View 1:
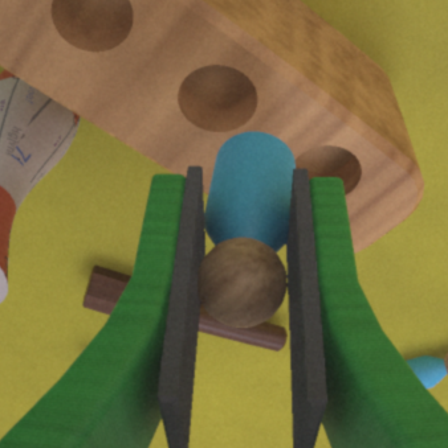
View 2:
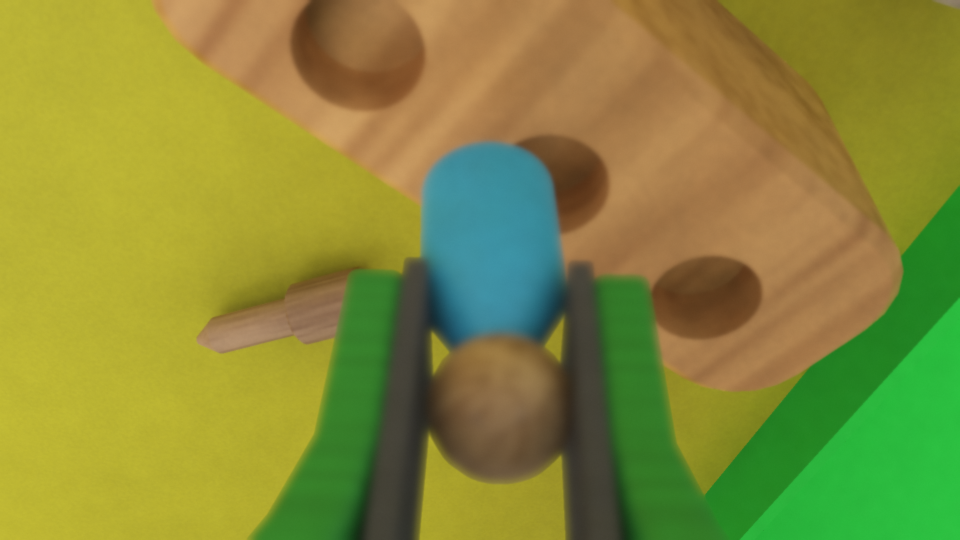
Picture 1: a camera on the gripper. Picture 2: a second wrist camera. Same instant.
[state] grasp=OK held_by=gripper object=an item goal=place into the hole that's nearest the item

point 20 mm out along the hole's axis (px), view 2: (554, 315)
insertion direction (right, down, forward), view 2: [0.03, -0.63, 0.77]

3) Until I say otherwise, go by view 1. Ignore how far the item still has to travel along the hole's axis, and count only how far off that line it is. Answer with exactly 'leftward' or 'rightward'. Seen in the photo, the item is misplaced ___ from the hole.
rightward
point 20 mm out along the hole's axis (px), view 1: (209, 180)
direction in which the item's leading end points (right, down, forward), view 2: [-0.04, -0.69, 0.73]

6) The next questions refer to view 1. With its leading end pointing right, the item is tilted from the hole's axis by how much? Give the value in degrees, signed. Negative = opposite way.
4

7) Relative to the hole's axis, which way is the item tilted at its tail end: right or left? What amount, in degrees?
4 deg left
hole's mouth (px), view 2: (548, 187)
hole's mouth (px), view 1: (217, 99)
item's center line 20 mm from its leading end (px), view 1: (245, 252)
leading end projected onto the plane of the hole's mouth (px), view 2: (489, 140)

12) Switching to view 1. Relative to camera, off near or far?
Far
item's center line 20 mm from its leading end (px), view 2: (497, 352)
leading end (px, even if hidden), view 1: (255, 163)
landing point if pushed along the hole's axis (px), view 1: (255, 129)

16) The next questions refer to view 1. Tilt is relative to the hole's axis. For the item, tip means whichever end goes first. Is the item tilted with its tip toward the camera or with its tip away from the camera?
It's tilted 4° with its tip away from the camera.
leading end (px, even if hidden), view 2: (487, 192)

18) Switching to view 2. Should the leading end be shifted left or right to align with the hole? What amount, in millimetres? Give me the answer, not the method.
6.1 mm right

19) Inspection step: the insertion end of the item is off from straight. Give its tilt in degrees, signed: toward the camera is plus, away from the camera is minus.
4°

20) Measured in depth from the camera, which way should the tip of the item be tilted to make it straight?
Away from the camera
